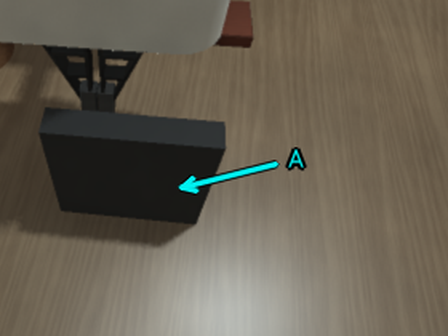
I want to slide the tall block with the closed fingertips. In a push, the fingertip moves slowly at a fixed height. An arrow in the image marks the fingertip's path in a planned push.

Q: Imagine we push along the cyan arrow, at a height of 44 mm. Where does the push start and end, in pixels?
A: From [275, 164] to [182, 187]

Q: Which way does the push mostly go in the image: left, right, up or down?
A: left

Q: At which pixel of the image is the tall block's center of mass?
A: [130, 173]

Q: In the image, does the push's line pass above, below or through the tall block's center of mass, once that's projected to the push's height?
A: Below it

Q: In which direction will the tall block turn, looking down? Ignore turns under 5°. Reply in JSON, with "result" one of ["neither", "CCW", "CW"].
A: {"result": "CW"}
